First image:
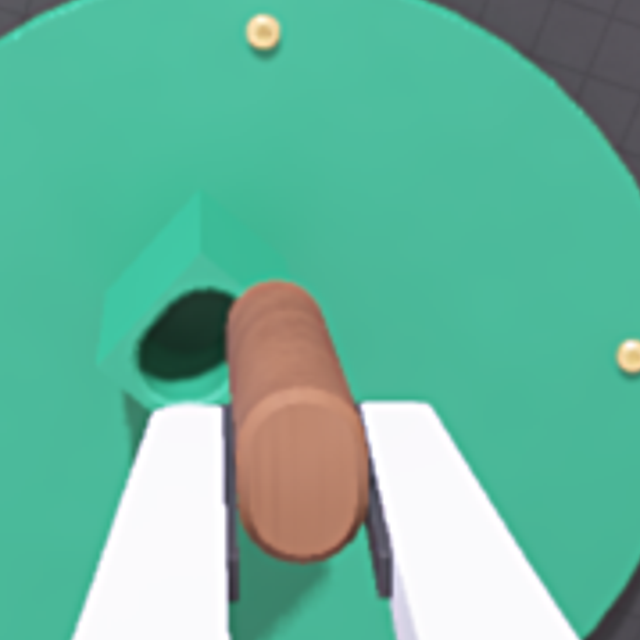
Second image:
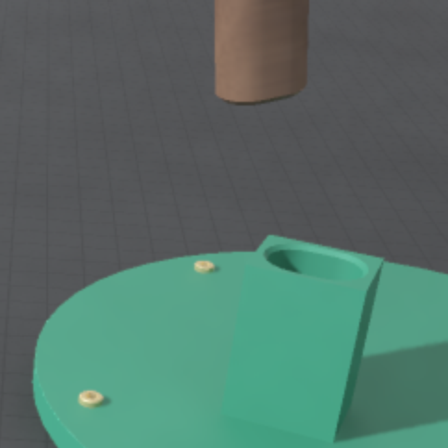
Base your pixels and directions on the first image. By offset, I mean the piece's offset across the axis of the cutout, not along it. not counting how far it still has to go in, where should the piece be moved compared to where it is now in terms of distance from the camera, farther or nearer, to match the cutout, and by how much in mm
farther, 10.0 mm
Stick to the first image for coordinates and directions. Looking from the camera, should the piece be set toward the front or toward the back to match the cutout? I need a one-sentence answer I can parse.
It should be set toward the back.
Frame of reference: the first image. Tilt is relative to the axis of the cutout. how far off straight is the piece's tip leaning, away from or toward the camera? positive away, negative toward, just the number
+10°
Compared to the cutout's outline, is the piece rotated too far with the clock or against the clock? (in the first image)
against
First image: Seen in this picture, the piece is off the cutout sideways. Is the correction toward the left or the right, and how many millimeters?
Toward the left, 9.4 mm
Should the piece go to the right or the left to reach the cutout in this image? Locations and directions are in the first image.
The left
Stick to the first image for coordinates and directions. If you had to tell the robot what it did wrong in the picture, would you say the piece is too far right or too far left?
I'd say it's too far right.
